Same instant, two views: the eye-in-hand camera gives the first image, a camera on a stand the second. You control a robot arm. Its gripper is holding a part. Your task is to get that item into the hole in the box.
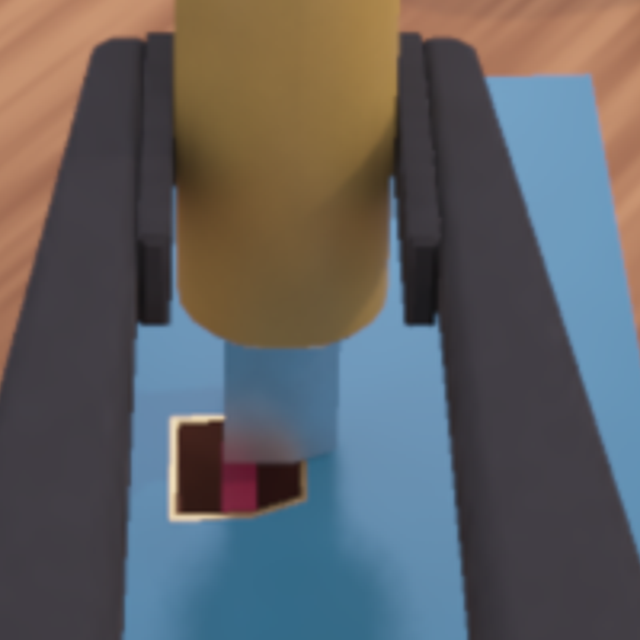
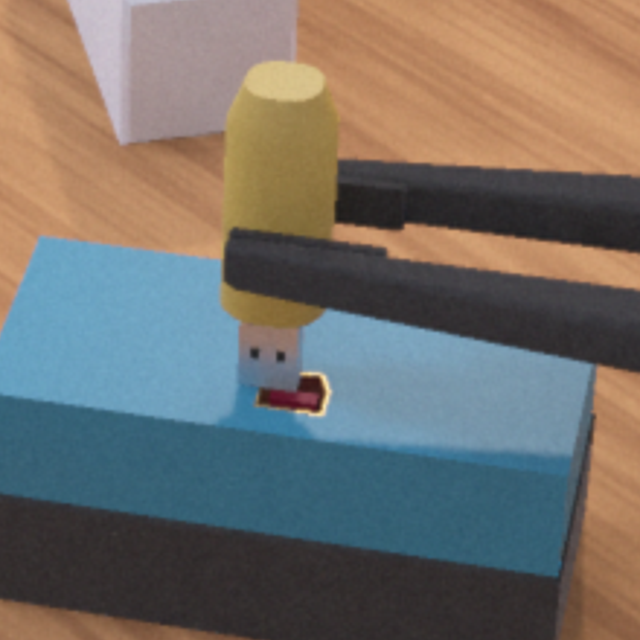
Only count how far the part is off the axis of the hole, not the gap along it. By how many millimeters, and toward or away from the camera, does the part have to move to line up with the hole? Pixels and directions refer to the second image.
3 mm toward the camera.
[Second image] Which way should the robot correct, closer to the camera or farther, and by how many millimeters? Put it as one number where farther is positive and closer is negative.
-3 mm
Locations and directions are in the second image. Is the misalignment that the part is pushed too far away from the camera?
Yes
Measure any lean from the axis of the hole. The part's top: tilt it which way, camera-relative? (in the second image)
Toward the camera.
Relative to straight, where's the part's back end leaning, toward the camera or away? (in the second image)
It's leaning away from the camera.
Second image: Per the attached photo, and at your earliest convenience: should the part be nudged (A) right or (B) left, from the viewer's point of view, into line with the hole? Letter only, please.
A
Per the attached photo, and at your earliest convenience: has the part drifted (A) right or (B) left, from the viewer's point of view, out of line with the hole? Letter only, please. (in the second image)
B
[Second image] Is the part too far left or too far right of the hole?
left
